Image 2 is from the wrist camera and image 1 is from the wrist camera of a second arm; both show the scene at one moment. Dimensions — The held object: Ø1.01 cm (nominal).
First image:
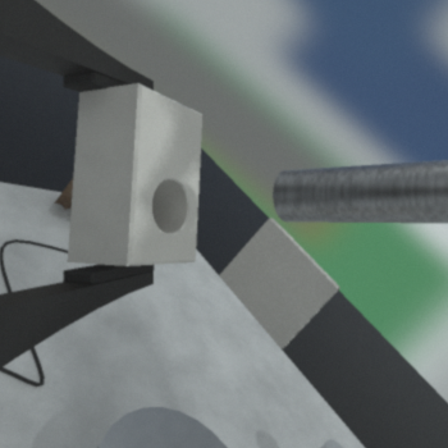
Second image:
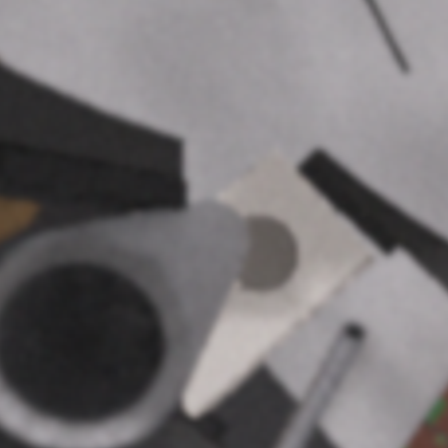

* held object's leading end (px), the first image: (287, 196)
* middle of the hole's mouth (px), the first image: (172, 206)
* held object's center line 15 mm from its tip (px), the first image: (359, 194)
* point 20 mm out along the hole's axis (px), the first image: (255, 206)
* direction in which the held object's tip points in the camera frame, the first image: [-0.86, 0.01, 0.51]
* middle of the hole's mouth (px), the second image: (258, 253)
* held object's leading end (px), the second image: (208, 239)
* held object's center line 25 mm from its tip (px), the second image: (196, 249)
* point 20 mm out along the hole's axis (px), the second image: (241, 246)
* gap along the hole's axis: 25.4 mm
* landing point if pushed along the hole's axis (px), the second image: (234, 249)
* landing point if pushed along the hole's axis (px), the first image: (180, 197)
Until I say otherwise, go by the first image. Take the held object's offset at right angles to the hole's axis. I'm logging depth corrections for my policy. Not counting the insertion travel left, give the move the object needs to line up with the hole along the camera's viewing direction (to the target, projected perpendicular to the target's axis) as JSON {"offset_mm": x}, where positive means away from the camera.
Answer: {"offset_mm": -2.8}
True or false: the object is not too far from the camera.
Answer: False
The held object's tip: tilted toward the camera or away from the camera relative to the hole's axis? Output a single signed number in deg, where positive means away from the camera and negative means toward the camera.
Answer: 8
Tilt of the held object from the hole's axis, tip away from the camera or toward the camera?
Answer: away
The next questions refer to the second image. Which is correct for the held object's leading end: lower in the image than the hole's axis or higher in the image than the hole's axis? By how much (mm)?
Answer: 0.5 mm higher
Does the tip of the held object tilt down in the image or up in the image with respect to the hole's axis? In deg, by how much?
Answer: 6° up
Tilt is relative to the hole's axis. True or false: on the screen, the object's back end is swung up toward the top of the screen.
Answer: False
